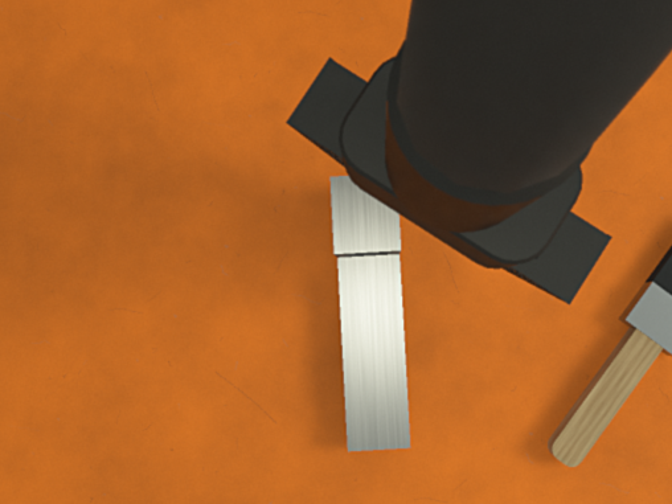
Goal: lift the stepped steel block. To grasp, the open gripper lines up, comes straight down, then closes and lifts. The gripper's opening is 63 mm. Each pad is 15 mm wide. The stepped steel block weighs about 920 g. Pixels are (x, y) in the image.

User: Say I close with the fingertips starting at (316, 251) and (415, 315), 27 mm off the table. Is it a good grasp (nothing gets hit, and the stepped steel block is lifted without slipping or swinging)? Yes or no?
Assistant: No
